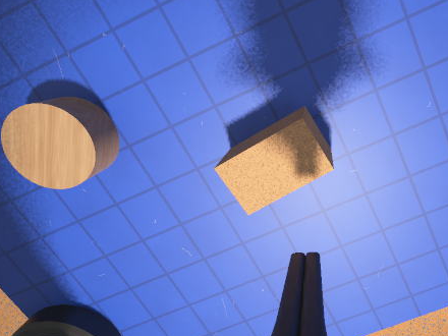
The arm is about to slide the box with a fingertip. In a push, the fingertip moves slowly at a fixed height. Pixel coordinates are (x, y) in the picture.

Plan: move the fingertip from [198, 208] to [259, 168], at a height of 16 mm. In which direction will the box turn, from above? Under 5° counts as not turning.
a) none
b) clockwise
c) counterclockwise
a

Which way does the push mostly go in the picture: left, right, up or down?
right
